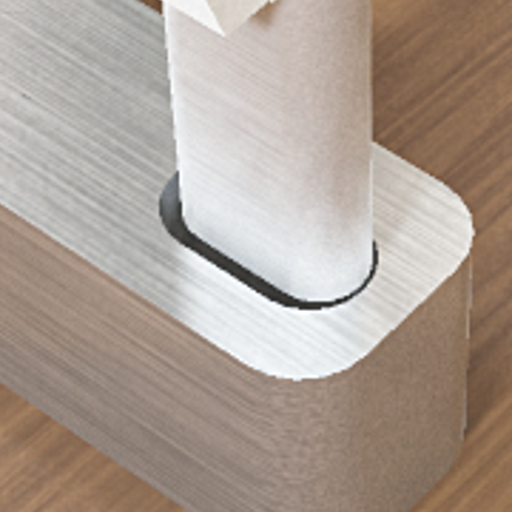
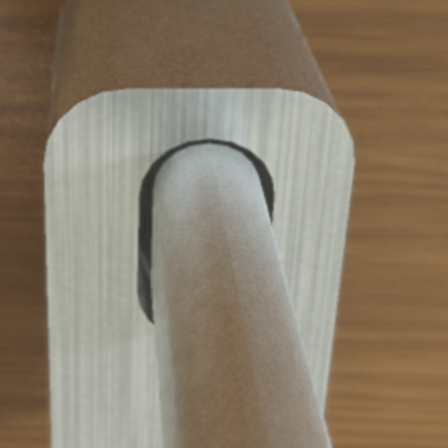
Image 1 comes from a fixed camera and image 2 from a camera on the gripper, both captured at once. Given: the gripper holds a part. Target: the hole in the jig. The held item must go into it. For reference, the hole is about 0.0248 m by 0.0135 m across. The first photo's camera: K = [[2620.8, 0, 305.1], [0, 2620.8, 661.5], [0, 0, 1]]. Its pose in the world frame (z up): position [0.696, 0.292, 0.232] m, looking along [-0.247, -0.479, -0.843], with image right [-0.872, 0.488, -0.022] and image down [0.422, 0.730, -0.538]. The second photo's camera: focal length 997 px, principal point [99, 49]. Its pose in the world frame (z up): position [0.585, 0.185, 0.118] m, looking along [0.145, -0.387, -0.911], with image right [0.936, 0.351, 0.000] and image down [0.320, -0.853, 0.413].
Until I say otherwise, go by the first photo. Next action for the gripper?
It's lined up and straight, so slide it straight in.

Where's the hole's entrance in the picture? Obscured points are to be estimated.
[267, 231]

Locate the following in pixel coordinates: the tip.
[276, 234]

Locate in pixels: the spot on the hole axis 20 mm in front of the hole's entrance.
[260, 87]

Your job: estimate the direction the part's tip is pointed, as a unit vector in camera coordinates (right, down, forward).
[0.02, 0.54, 0.84]

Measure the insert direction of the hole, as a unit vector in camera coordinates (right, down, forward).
[0.02, 0.54, 0.84]

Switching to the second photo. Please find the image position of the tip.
[204, 237]

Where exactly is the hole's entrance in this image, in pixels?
[204, 244]

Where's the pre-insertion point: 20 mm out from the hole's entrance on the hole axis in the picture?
[226, 385]

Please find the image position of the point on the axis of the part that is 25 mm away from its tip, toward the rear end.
[234, 423]

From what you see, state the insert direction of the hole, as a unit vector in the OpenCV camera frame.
[0.00, -0.41, 0.91]

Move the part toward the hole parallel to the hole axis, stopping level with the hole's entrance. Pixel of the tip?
[203, 235]

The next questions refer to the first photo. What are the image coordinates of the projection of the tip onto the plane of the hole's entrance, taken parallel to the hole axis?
[276, 235]
